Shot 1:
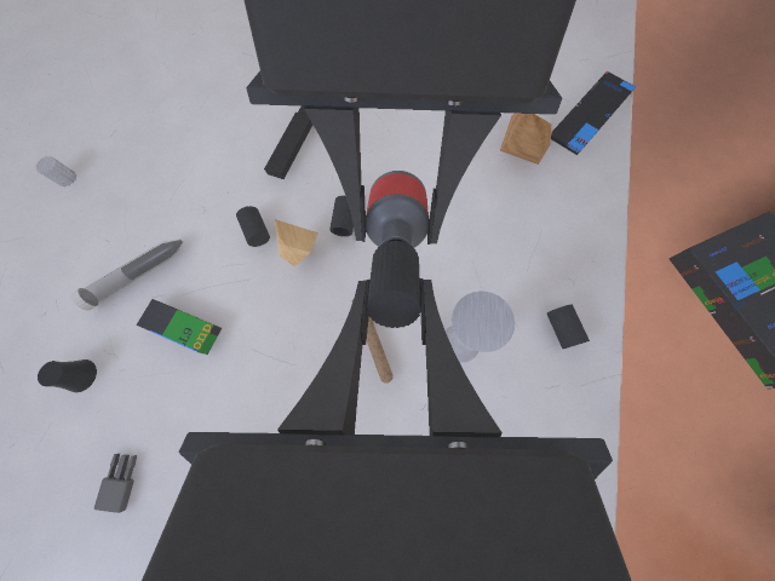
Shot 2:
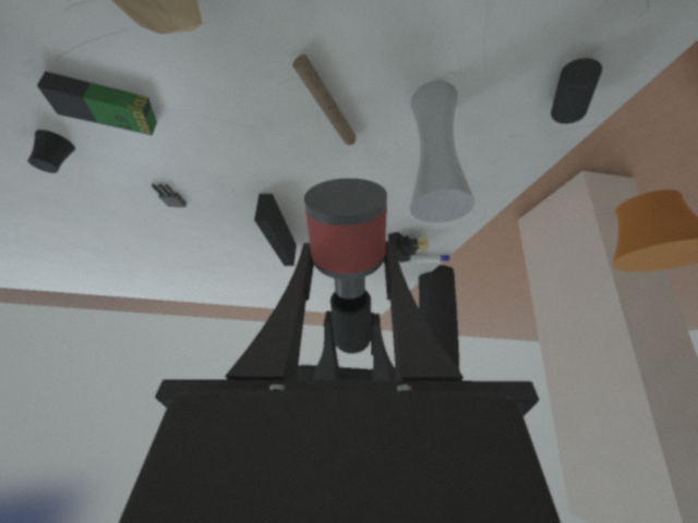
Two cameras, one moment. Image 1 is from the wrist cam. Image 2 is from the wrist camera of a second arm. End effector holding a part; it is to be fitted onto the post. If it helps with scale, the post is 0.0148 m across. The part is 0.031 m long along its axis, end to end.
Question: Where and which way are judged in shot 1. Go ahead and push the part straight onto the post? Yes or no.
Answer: Yes. It's lined up and straight, so push it straight on.
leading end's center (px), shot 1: [395, 259]
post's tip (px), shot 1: [396, 249]
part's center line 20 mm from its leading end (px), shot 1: [394, 290]
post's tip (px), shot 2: [350, 288]
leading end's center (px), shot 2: [350, 299]
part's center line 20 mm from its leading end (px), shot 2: [351, 325]
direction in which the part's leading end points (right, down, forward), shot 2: [-0.04, -0.79, -0.62]
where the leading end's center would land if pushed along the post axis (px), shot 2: [350, 288]
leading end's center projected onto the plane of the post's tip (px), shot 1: [396, 249]
